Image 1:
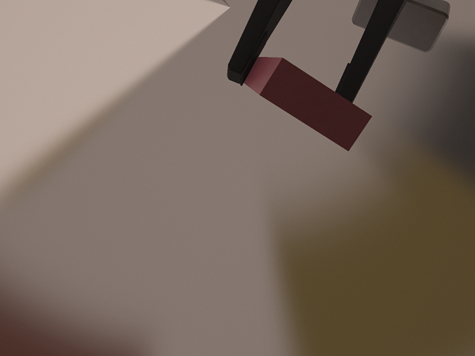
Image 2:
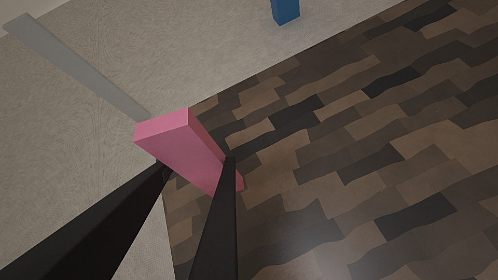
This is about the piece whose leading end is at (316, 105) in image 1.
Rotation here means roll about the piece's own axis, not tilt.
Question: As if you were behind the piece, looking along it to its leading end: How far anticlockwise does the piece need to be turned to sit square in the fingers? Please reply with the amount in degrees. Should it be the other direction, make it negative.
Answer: -10
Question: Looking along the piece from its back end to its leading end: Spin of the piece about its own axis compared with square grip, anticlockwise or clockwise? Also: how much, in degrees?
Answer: anticlockwise, 10°
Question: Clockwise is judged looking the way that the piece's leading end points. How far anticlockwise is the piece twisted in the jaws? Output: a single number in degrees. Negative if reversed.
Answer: 10
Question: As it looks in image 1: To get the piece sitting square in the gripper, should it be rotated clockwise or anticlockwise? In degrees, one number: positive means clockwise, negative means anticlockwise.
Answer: -10
